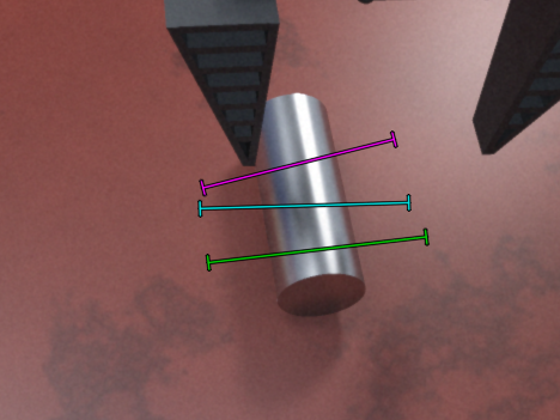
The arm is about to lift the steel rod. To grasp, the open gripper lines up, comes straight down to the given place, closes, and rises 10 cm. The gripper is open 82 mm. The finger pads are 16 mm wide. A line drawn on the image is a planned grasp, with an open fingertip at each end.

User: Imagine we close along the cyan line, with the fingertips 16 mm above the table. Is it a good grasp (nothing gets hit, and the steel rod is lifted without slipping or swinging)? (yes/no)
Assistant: yes
